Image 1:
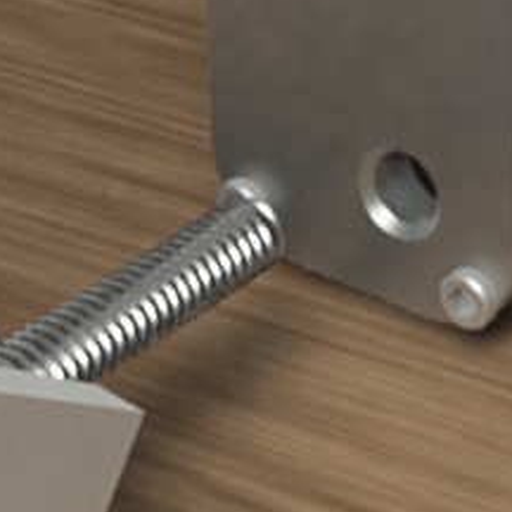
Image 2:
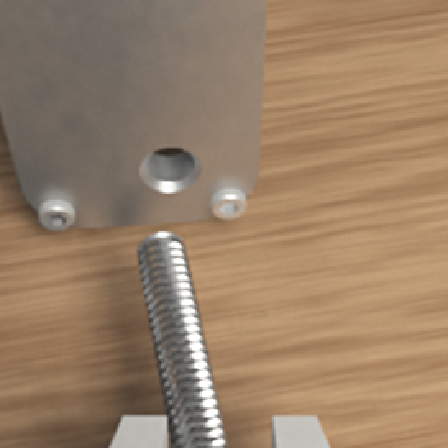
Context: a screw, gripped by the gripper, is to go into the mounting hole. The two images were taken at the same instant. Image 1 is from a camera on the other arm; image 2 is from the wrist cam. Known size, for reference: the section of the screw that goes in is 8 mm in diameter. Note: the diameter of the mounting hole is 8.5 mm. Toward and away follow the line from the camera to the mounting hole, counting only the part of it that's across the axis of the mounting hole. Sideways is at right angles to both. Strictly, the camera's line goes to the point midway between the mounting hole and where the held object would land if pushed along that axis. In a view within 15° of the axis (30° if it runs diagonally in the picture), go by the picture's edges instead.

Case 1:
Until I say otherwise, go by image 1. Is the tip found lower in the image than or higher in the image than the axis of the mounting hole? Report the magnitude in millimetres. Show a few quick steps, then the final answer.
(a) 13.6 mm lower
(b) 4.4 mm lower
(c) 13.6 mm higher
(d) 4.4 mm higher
Tip at [253, 230], mounting hole at [398, 193]
Gap along the axis ≈ 19.8 mm
Pushed straight in, it lands at [378, 155]
Its miss has a component of 42.3 px up in the image
Scale that way ≈ 9.55 px/mm
Offset = 42.3 / 9.55 = 4.4 mm
=> d
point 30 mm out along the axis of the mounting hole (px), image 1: [204, 314]
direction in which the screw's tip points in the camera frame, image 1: [0.48, -0.34, 0.81]
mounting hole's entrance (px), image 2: [170, 170]
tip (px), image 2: [160, 247]
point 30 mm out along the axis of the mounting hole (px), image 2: [182, 311]
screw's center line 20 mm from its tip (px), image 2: [180, 347]
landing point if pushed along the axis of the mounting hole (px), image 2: [154, 156]

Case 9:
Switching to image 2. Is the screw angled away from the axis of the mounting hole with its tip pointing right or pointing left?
left

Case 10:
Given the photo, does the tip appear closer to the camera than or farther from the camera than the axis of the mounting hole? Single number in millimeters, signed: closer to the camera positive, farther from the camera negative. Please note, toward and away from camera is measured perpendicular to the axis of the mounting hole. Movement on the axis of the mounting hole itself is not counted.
3.6

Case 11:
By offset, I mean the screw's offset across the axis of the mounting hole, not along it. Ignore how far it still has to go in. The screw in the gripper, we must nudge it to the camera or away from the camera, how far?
Away from the camera, 3.6 mm.
